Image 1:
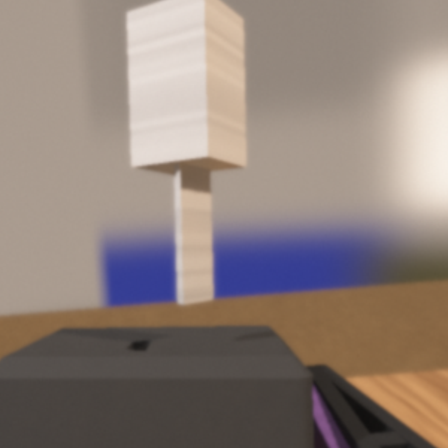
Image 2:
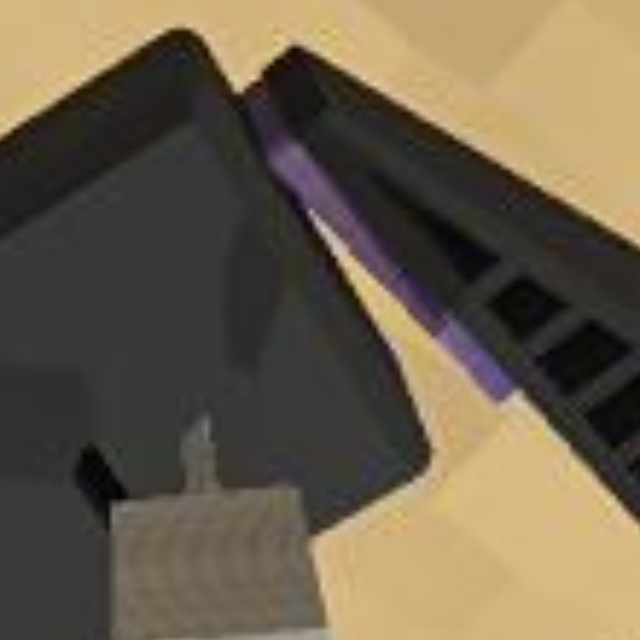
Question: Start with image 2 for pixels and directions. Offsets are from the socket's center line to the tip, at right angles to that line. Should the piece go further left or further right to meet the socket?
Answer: left
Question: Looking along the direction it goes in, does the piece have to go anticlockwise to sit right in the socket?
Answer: Yes
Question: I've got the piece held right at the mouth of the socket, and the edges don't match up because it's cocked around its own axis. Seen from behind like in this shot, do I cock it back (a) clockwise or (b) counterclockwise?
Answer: b
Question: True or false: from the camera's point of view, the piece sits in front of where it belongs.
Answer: True
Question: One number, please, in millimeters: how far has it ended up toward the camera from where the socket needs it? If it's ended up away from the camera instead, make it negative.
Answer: +3.9 mm
